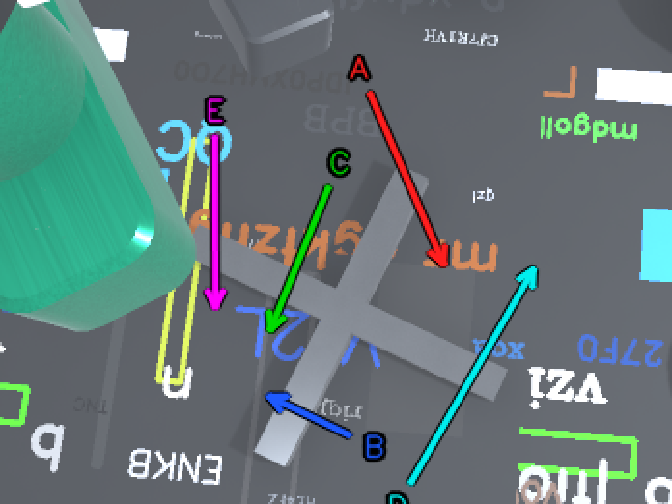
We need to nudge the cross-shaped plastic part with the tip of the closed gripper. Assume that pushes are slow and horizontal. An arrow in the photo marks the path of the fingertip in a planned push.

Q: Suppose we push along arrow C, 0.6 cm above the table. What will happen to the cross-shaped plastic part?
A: It slides, and turns counterclockwise by about 25° (seen from above).
